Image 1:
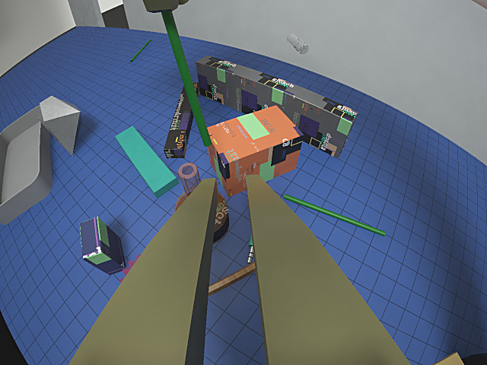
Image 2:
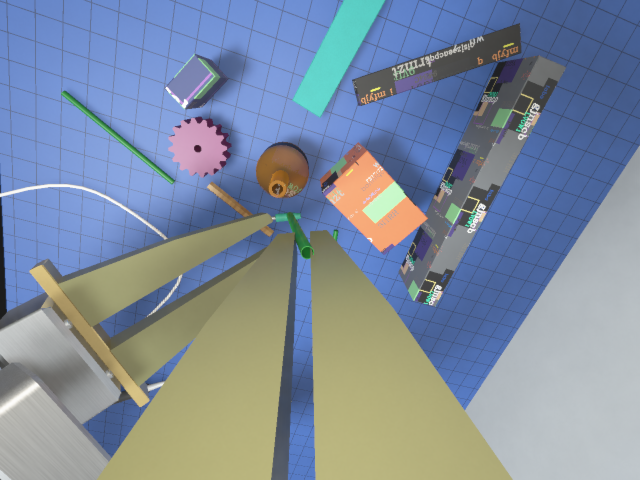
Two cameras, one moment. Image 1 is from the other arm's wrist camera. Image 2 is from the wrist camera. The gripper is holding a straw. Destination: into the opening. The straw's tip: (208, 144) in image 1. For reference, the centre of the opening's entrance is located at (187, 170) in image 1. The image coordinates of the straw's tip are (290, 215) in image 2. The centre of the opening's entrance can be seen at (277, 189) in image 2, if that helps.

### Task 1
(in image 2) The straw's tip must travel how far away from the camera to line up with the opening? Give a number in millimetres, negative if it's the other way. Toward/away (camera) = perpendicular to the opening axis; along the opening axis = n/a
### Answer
-9.9
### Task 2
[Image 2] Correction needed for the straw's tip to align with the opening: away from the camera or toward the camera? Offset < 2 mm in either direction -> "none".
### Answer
toward
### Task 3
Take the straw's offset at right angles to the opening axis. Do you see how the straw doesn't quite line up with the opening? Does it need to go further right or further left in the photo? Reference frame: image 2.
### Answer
It needs to go further left.
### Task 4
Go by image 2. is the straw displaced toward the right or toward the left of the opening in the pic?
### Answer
toward the right
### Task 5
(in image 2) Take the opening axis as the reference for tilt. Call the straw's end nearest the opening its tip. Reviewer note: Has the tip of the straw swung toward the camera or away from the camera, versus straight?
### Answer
The tip has swung 13° away from the camera.
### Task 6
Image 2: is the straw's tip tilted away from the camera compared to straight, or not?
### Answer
yes
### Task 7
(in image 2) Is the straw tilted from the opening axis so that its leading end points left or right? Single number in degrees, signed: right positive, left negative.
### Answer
-3
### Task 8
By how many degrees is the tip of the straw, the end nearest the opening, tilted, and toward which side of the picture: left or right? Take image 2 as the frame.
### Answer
3° to the left
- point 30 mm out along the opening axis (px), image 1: (176, 134)
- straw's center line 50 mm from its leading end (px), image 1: (180, 58)
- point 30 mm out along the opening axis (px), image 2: (273, 202)
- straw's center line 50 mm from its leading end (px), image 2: (296, 228)
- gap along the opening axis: 17.4 mm
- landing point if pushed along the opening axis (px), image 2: (291, 207)
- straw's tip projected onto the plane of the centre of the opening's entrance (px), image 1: (211, 164)
